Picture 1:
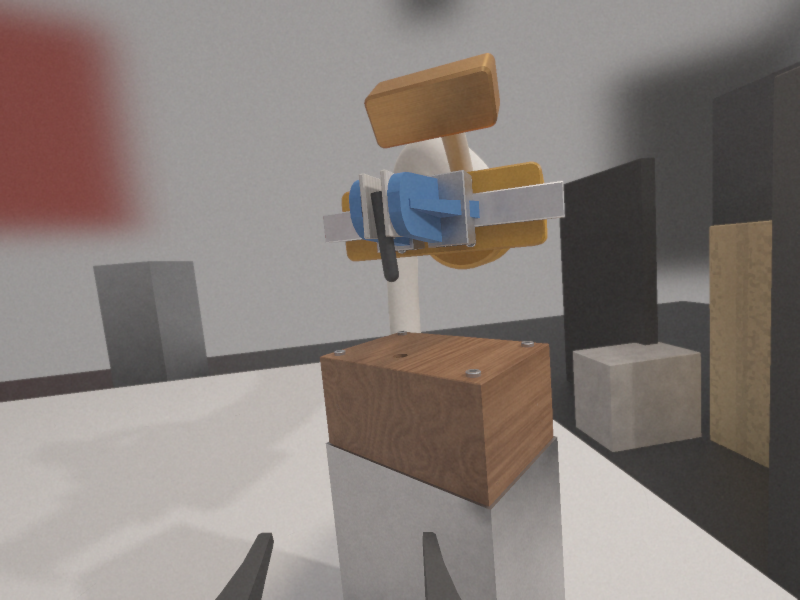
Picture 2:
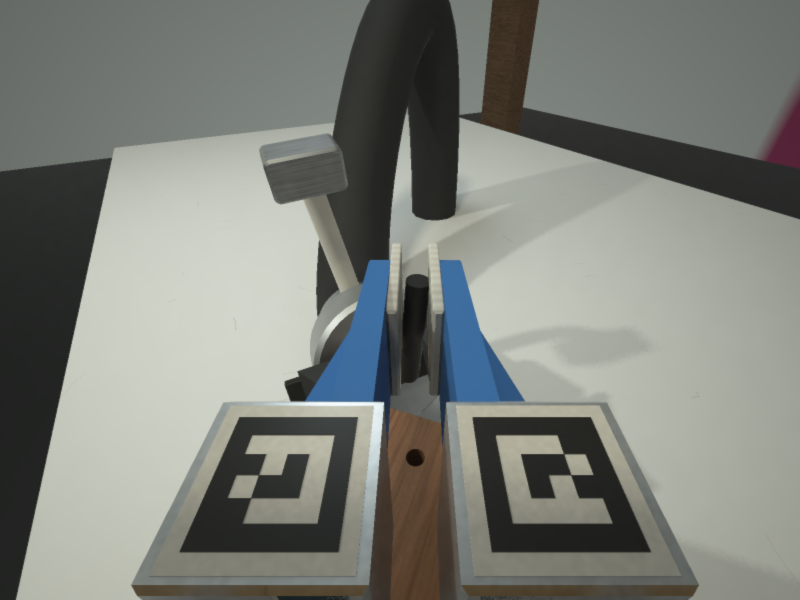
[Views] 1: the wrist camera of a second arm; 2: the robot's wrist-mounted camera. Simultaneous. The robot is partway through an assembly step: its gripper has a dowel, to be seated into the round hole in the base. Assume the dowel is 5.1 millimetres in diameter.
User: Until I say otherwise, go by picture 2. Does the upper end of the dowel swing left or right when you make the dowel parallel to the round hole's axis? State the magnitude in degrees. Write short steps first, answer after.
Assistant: Tip at [408, 379]
20 mm back along its center line: [414, 317]
If it were straight, that would be at [407, 317]
The difference has a component of 7.2 px right
At about 4.55 px/mm, that's 7.2 / 4.55 = 1.6 mm
Its upper end leans asin(1.6 / 20) = 5° that way, so its tip points left
Answer: 5° left

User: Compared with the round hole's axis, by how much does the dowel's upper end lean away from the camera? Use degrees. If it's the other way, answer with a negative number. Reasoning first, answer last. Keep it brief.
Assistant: If it were straight, the dowel would be seen about 41° from end-on
It's seen about 42° from end-on
Its upper end leans 42 - 41 = 1° away from the camera, so its tip points towards the camera
Answer: +1

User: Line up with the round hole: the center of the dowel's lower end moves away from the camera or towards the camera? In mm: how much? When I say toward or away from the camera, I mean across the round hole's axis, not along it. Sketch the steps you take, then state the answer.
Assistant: Picture 2: tip at [408, 379], round hole at [415, 457]
Picture 1: tip at [392, 282], round hole at [400, 355]
Let g be the gap along the axis, d the offset away from picture 2's camera, and s the offset to the right in picture 2
s ≈ -1.7 mm
In picture 2 it looks 18.0 mm out along the axis: 0.51 g + 0.86 d + 0.01 s = 18.0
In picture 1 it looks 24.6 mm out along the axis: 0.97 g - 0.23 d + 0.09 s = 24.6
Solving: g = 26.7 mm, d = 5.1 mm
Answer: 5.1 mm towards

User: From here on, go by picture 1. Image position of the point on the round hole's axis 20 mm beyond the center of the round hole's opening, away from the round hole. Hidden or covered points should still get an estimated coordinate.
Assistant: [395, 300]

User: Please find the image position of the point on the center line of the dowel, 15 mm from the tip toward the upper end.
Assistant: [385, 237]

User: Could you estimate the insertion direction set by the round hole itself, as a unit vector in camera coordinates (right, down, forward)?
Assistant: [0.09, 0.99, 0.11]

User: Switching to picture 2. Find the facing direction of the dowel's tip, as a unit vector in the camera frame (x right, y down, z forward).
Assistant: [-0.08, 0.80, 0.59]

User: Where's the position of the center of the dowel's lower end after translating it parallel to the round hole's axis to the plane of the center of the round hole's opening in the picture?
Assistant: [409, 441]

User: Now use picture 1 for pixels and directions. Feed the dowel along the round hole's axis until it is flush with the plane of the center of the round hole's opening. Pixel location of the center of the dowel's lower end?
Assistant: [399, 359]

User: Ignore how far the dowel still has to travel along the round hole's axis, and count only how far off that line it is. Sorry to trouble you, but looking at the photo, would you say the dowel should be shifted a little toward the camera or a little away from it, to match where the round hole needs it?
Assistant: away

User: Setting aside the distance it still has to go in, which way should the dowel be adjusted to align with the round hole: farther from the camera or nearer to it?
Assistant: Farther
